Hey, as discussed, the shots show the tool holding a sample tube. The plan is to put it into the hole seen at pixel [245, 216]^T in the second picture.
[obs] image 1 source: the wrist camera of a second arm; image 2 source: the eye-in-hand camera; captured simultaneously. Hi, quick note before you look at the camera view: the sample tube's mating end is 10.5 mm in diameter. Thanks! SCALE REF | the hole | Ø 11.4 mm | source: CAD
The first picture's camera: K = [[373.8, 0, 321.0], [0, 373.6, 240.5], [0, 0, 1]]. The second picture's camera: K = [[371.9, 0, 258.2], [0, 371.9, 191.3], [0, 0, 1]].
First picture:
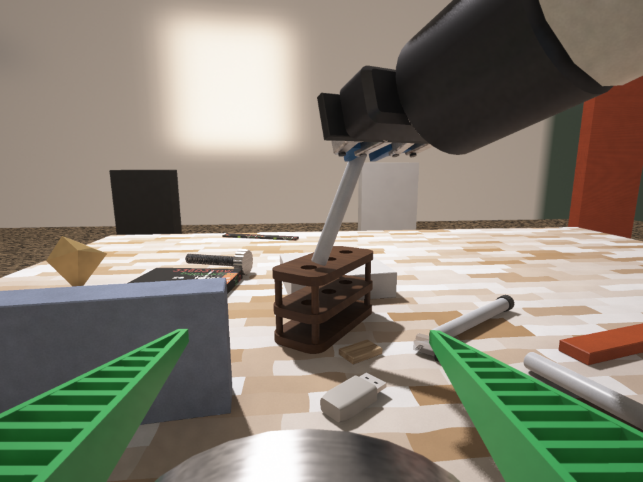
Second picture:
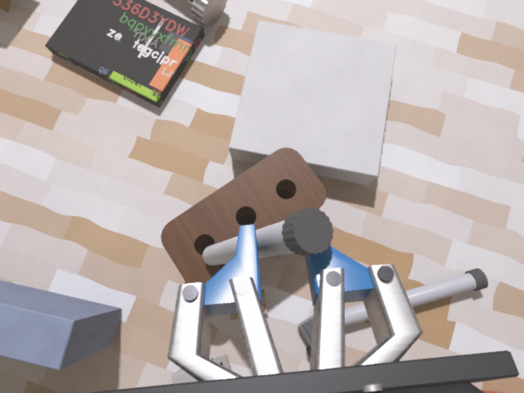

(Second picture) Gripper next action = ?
Swing the sample tube's top 23.5° left, pivoting on its lower end. Move the sample tube 17.7 mm right and 21.3 mm up in the image. Then guide it straight in.

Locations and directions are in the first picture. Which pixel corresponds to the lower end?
(318, 263)

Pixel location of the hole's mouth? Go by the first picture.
(328, 259)

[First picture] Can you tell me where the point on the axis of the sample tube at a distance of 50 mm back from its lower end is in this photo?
(344, 194)

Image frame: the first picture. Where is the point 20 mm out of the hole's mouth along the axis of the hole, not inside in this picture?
(328, 232)

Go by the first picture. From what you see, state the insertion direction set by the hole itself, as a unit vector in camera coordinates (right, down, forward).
[0.00, 0.98, 0.20]

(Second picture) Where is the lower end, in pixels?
(211, 255)

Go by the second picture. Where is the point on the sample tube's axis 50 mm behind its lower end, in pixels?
(245, 247)

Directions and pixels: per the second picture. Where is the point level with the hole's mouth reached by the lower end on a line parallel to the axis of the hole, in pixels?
(212, 255)

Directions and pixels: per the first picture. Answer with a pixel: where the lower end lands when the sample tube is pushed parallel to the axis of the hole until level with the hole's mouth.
(318, 268)
